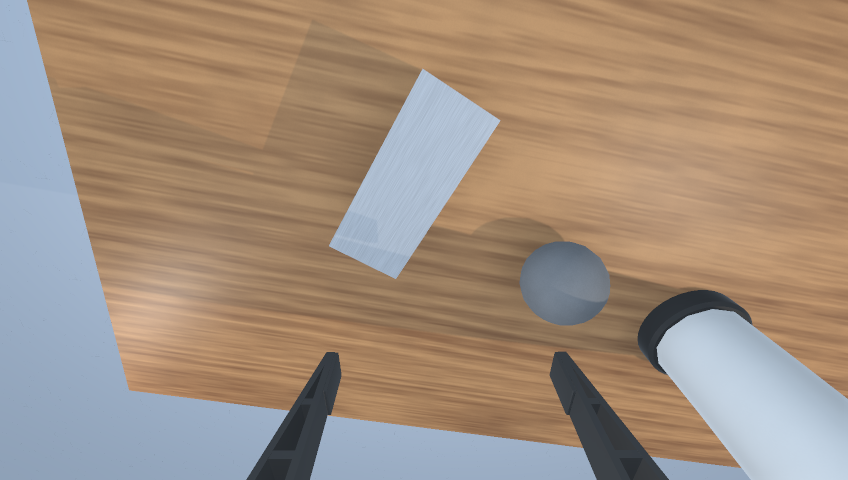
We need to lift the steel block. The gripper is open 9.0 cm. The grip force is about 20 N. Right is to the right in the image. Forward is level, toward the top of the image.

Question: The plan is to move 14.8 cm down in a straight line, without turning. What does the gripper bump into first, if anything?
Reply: The steel block
